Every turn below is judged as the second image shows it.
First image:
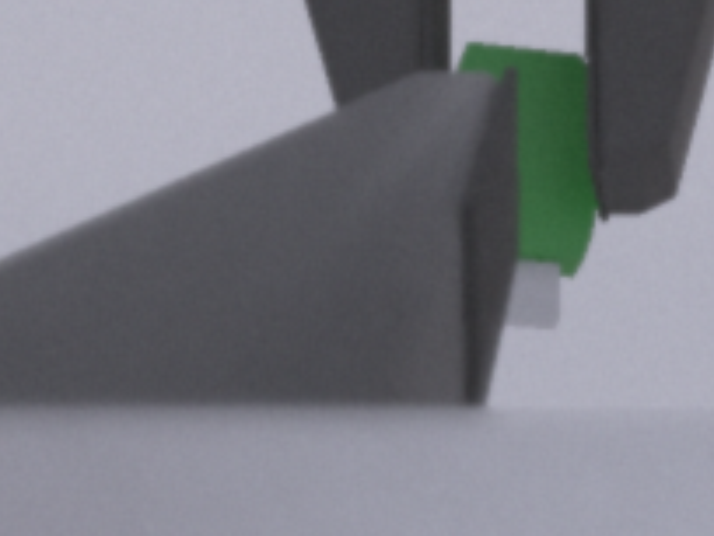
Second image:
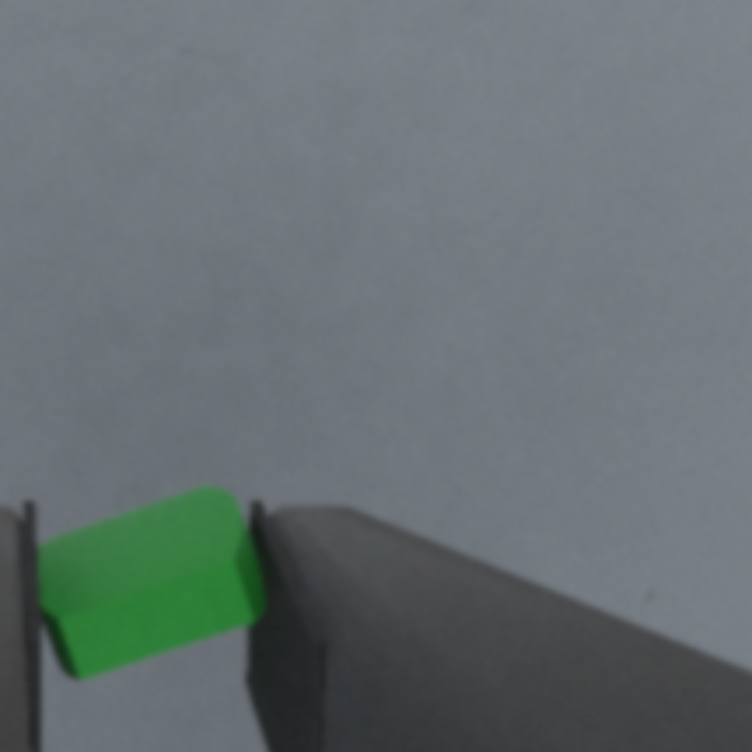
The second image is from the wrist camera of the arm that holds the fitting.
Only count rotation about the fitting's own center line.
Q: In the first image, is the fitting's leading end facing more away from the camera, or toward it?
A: toward
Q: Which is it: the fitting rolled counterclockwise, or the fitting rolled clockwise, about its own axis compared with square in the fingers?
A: counterclockwise
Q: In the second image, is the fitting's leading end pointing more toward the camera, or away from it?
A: away
